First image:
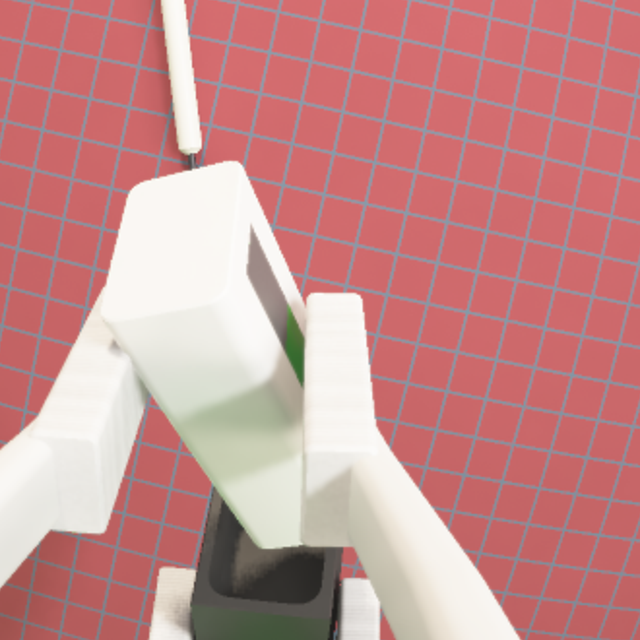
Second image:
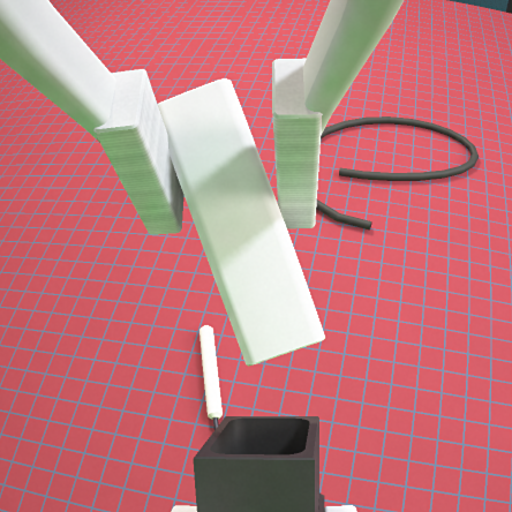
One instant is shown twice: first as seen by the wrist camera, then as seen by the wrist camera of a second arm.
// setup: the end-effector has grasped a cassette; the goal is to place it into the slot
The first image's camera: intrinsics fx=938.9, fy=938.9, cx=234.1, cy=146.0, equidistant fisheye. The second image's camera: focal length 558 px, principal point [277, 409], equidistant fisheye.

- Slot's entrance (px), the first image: [272, 529]
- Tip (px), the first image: [306, 477]
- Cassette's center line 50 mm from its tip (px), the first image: [207, 298]
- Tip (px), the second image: [286, 346]
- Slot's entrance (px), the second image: [263, 434]
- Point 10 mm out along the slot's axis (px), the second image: [262, 395]
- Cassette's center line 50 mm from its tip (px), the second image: [216, 155]
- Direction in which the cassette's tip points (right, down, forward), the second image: [0.34, 0.92, 0.20]
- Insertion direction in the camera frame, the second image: [0.02, 0.97, 0.23]
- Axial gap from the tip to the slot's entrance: 22.2 mm
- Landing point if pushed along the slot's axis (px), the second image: [288, 434]
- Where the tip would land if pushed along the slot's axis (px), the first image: [302, 534]
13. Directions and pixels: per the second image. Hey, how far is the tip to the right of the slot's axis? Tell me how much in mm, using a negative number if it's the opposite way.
6.2
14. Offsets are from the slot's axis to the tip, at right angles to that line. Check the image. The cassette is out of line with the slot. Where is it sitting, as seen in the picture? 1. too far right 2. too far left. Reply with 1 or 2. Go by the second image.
1
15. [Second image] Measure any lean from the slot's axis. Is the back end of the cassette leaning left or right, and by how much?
Left, 18.4°
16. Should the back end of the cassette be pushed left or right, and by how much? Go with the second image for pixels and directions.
Right, 18.4°
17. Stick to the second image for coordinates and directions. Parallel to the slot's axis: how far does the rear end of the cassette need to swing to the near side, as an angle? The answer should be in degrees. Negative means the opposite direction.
1.5
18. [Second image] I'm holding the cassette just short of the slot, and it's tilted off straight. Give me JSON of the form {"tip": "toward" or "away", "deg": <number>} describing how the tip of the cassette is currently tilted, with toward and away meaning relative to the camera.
{"tip": "toward", "deg": 1.5}
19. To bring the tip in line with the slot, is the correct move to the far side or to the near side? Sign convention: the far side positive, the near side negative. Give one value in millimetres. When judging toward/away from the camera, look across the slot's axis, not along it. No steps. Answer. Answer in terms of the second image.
1.1
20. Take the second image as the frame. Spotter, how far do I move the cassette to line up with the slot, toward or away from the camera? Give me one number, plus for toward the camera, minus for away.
-1.1 mm
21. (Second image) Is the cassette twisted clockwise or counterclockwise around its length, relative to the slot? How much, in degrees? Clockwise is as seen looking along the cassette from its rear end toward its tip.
Counterclockwise, 4.3°
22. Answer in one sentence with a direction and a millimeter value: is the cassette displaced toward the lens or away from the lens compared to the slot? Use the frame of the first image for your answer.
It is displaced 0.9 mm toward the lens.
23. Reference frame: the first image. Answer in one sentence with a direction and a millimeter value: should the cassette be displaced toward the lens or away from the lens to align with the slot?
It should be displaced 0.9 mm away from the lens.
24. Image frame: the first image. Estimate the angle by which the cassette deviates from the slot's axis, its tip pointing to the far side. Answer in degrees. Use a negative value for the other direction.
-1.1
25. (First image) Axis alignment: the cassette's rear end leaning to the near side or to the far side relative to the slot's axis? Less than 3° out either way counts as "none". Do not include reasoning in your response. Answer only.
none
